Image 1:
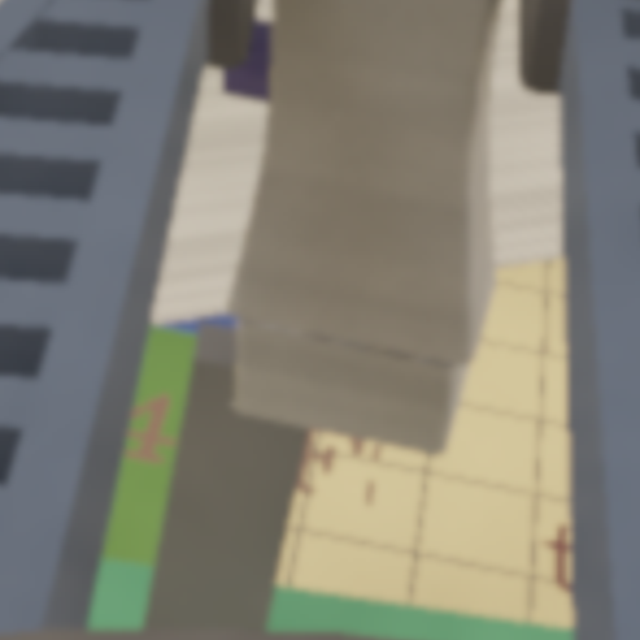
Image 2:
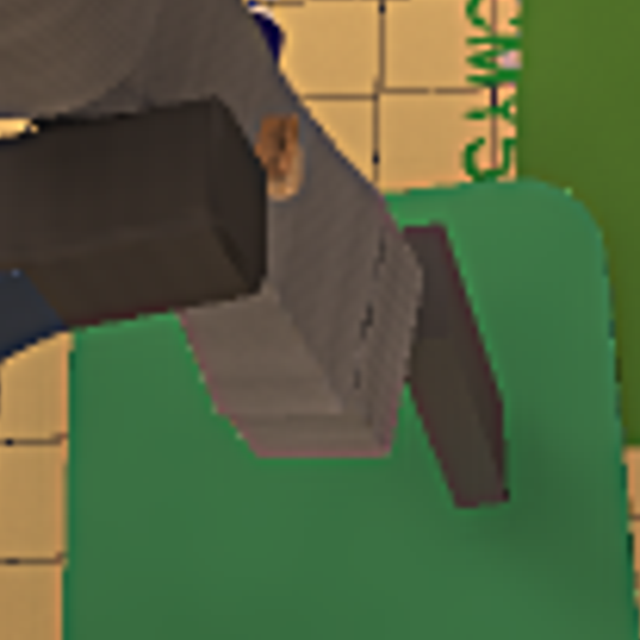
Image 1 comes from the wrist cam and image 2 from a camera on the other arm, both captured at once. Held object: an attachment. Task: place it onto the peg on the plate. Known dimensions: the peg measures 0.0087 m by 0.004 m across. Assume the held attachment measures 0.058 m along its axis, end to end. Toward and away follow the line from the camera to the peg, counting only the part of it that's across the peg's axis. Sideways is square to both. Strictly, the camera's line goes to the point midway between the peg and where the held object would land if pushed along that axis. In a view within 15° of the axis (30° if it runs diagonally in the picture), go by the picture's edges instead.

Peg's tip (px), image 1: [259, 350]
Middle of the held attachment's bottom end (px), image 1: [355, 384]
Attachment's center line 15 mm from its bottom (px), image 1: [371, 209]
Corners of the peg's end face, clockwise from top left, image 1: [200, 322], [324, 341], [320, 380], [192, 359]
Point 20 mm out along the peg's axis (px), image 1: [310, 101]
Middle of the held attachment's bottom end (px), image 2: [341, 363]
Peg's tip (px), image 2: [417, 282]
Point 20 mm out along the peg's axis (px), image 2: [365, 142]
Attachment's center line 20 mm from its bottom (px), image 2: [240, 202]
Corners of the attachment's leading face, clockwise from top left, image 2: [294, 273], [426, 270], [391, 458], [253, 461]
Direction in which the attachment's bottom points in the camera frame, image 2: [0.13, 0.59, 0.80]
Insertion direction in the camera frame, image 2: [0.00, 0.52, 0.85]
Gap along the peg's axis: 2.4 mm
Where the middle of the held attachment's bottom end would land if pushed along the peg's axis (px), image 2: [348, 378]
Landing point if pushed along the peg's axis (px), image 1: [348, 413]

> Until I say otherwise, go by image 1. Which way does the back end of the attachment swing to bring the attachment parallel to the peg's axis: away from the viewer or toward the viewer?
Away

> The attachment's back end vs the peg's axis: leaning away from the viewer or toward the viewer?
Toward

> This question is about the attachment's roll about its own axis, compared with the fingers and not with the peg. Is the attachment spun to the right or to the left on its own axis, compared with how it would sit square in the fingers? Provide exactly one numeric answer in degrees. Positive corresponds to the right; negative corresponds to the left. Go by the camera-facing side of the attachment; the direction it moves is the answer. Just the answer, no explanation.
-10.6

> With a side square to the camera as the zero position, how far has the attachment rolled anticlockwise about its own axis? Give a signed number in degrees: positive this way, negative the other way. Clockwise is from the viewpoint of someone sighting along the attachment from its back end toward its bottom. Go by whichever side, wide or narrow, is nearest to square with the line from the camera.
-10.6

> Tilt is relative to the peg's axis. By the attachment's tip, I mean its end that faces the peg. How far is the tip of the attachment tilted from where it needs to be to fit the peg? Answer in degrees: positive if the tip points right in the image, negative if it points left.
+5.7°

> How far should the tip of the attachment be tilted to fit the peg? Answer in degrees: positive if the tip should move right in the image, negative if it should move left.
-5.7°

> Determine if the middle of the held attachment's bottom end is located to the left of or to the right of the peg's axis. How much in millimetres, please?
6.7 mm right

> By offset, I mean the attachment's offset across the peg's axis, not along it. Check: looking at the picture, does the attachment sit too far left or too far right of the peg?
Too far right

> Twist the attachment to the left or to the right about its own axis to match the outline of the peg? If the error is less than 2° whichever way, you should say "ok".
Right

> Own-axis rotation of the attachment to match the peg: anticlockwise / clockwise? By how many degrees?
10.6° anticlockwise

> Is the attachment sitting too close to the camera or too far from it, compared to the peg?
Too close
